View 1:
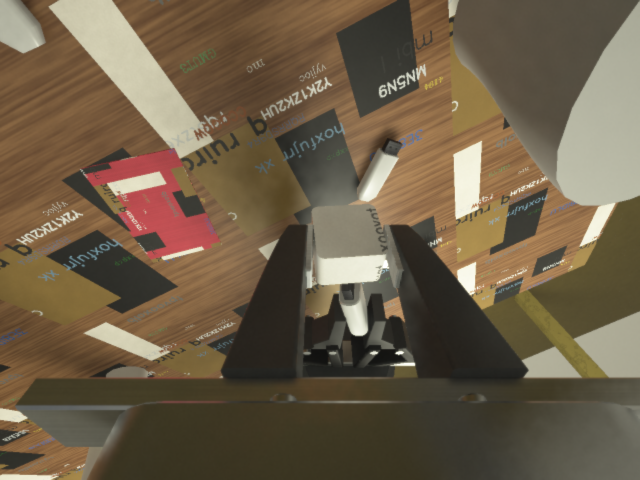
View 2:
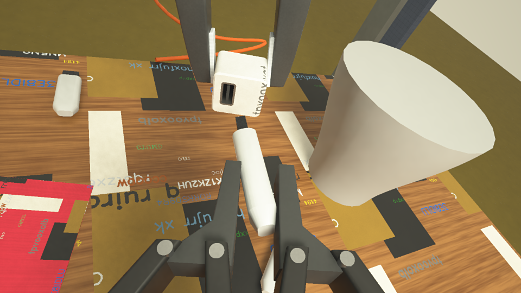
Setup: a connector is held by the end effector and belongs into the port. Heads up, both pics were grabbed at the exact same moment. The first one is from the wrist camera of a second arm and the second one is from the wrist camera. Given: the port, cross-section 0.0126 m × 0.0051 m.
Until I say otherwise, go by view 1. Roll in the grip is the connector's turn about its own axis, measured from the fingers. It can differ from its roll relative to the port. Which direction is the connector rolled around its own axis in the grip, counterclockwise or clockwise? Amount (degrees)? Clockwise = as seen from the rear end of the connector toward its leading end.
counterclockwise, 7°
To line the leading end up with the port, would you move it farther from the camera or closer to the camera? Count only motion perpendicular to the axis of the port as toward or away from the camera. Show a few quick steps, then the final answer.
View 1: leading end at (346, 278), port at (331, 260)
View 2: leading end at (241, 124), port at (227, 94)
Let g be the gap along the axis, d the offset away from view 1's camera, and s the offset to the right in view 1
s ≈ 7.4 mm
In view 1 it looks 7.8 mm out along the axis: 0.59 g - 0.8 d + 0.04 s = 7.8
In view 2 it looks 12.3 mm out along the axis: 0.68 g + 0.71 d - 0.2 s = 12.3
Solving: g = 17.0 mm, d = 3.1 mm
Final answer: closer
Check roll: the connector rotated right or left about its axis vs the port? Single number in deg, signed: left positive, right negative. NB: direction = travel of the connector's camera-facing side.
13
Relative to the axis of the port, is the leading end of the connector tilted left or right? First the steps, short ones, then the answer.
Leading end at (346, 278)
50 mm back along its center line: (360, 325)
If it were straight, that would be at (338, 326)
The difference has a component of 21.2 px right
At about 1.75 px/mm, that's 21.2 / 1.75 = 12.1 mm
Its rear end leans asin(12.1 / 50) = 14° that way, so its leading end points left
Final answer: left
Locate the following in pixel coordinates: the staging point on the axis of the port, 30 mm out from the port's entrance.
(328, 297)
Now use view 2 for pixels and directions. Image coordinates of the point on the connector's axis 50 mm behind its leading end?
(266, 229)
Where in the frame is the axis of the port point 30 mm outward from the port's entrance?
(220, 143)
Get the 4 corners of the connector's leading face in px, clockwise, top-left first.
(235, 116), (244, 114), (246, 132), (237, 133)
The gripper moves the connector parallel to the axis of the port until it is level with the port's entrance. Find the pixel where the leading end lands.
(243, 98)
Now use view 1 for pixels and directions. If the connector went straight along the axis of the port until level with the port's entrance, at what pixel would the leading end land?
(350, 256)
